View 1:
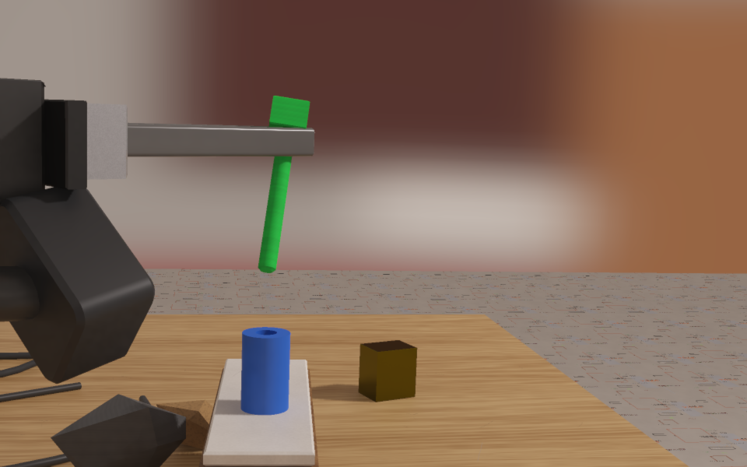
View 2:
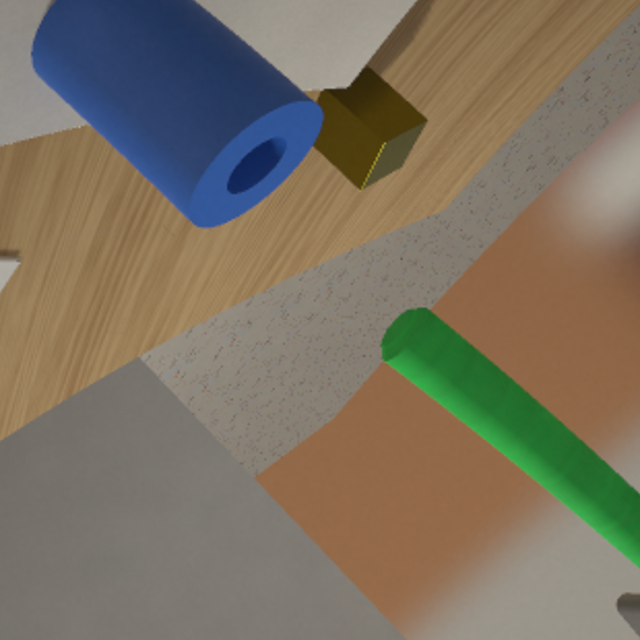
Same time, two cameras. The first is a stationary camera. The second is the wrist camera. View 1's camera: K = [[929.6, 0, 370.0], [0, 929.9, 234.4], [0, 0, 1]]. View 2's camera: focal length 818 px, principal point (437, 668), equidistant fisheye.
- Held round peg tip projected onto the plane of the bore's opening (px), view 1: (265, 334)
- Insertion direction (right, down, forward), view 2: [-0.67, -0.71, -0.19]
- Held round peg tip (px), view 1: (266, 271)
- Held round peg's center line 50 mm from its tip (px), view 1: (285, 140)
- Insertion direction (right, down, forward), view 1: [-0.04, 0.99, 0.12]
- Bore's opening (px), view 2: (257, 165)
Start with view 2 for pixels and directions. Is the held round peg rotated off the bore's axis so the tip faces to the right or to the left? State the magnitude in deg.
Left, 8°
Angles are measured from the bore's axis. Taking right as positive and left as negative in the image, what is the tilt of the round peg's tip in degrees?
-8°
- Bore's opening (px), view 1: (266, 332)
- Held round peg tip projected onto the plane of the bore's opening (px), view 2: (236, 168)
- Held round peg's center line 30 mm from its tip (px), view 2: (605, 501)
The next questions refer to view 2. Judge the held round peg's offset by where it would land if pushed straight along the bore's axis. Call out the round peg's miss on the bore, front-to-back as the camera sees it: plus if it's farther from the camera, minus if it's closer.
-3.2 mm
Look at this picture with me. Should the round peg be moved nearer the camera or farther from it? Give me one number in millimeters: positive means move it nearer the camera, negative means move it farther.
-3.2 mm
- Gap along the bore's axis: 22.7 mm
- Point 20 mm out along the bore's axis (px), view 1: (267, 277)
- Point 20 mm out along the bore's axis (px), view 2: (393, 299)
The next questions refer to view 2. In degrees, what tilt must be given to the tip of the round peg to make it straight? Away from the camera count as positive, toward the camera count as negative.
+25°
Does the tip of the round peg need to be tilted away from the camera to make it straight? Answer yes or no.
yes
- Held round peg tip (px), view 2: (396, 327)
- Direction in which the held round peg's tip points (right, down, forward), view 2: [-0.73, -0.43, -0.53]
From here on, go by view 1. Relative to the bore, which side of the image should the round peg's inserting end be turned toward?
Right
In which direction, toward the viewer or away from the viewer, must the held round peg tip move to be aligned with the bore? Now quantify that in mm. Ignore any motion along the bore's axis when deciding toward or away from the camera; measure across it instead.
Away, 3.6 mm
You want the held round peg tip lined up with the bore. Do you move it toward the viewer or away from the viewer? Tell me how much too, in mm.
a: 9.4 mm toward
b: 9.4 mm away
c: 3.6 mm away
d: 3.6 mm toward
c
